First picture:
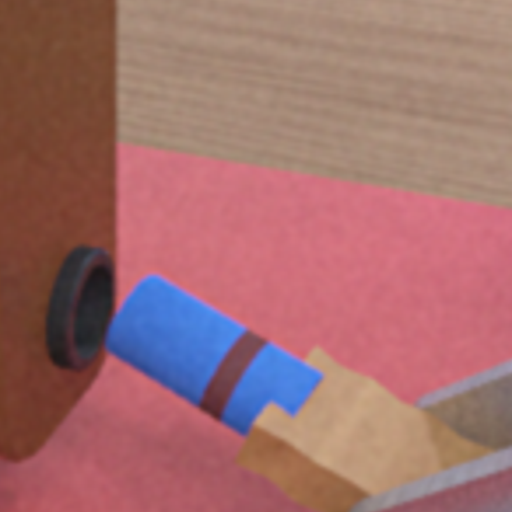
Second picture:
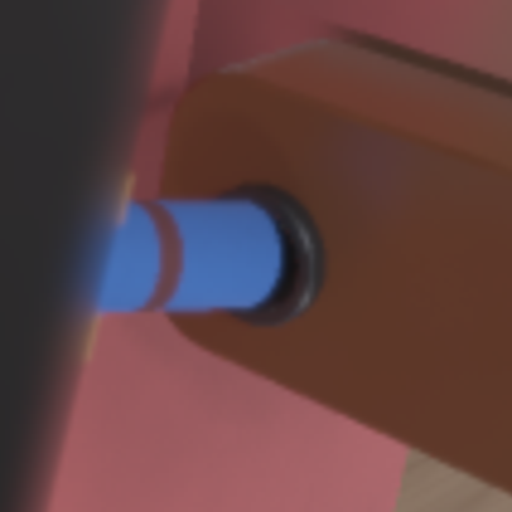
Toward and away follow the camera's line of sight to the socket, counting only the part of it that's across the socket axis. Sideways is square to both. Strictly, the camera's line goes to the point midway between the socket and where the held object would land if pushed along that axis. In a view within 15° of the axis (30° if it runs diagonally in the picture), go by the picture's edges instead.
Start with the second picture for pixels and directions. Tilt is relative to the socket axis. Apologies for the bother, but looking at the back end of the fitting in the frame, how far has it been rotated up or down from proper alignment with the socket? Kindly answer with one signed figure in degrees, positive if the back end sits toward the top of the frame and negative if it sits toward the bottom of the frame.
+18°
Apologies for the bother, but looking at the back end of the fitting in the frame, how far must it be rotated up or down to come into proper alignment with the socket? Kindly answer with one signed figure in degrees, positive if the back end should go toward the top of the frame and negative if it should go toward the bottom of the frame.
-18°
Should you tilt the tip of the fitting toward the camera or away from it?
away
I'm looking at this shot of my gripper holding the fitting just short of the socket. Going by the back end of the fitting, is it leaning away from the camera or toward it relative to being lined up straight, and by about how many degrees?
Away from the camera, 9°
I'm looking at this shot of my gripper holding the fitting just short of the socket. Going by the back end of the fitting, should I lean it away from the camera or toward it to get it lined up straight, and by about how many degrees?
Toward the camera, 9°
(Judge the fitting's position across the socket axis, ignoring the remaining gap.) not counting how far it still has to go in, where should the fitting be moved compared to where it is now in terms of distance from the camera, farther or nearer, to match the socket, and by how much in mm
farther, 4 mm
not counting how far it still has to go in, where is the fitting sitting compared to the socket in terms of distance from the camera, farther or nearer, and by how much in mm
nearer, 4 mm
